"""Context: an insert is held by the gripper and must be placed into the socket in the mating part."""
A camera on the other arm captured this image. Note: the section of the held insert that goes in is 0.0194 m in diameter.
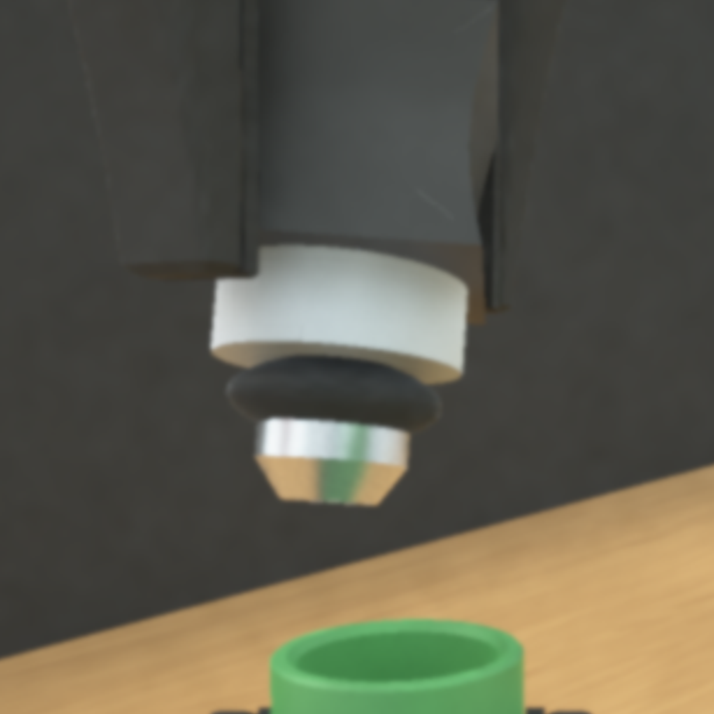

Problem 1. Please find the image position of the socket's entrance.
(398, 648)
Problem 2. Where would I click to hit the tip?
(329, 501)
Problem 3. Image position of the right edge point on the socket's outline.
(498, 642)
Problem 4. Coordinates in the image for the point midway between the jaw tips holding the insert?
(356, 298)
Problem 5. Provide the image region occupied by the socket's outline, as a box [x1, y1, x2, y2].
[295, 623, 498, 678]
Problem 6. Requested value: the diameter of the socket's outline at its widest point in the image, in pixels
203 px
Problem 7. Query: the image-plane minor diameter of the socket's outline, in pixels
55 px
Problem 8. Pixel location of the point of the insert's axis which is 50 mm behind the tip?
(357, 125)
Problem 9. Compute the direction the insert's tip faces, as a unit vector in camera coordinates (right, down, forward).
[-0.06, 1.00, -0.06]
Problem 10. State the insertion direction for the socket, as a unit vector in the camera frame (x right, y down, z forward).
[0.01, 1.00, 0.08]
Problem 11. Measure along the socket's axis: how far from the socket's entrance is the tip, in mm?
14 mm
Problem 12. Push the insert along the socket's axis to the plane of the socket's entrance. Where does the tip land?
(331, 607)
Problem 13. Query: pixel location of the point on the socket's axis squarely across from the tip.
(396, 522)
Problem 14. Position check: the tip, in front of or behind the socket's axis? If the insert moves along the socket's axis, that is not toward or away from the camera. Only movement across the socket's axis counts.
Behind
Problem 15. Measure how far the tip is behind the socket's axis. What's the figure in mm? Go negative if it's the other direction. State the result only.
+22
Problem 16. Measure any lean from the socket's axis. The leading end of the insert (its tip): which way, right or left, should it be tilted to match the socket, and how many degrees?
Right, 5.6°
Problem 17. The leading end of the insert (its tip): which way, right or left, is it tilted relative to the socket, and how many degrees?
Left, 5.6°
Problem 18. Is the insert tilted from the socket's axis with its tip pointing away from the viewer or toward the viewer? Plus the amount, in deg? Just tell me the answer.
Toward, 7.3°
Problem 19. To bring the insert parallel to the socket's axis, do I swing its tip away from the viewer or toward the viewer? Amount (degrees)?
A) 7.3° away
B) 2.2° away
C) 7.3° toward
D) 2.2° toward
A
